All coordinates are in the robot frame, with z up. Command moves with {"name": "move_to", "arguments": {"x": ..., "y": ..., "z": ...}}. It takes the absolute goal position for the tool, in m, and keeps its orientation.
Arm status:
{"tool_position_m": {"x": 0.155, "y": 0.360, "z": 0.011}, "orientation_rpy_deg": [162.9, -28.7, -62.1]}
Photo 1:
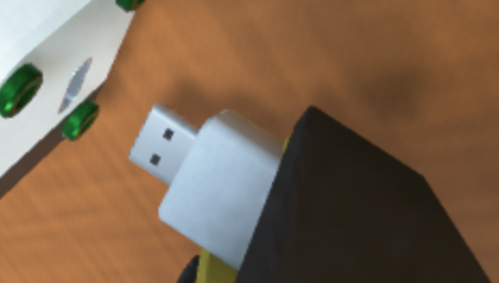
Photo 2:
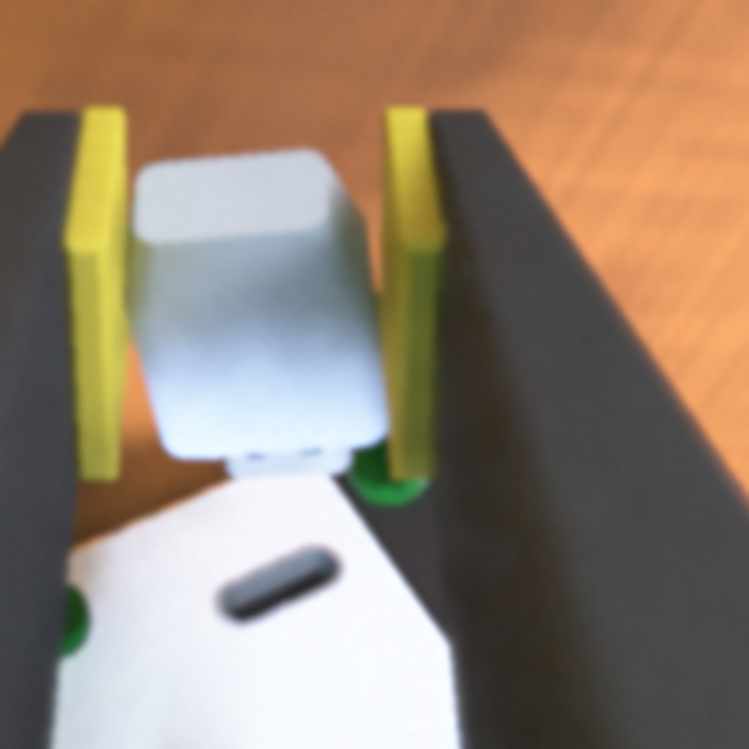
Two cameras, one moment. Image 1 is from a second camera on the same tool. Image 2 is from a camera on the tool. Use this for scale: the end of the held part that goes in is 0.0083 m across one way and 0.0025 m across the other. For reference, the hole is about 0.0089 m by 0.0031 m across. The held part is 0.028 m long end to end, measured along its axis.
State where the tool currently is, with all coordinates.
{"x": 0.155, "y": 0.360, "z": 0.011}
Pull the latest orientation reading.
[162.9, -28.7, -62.1]
